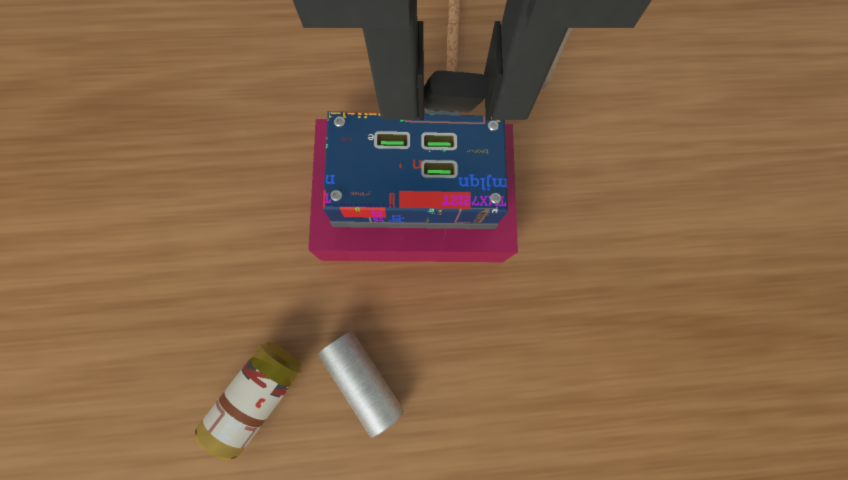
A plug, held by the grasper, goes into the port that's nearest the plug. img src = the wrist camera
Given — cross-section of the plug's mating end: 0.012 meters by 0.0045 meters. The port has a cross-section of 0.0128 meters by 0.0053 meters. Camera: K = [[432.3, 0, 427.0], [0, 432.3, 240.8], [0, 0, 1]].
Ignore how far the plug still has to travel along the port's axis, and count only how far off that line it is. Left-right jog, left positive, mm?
-2 mm

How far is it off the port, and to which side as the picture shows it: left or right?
2 mm to the left

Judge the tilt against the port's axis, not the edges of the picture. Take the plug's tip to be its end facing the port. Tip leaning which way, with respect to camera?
Away from the camera.

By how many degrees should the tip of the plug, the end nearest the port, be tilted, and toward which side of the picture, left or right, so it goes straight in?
9° to the right

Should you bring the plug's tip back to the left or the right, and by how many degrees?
The right, 9°
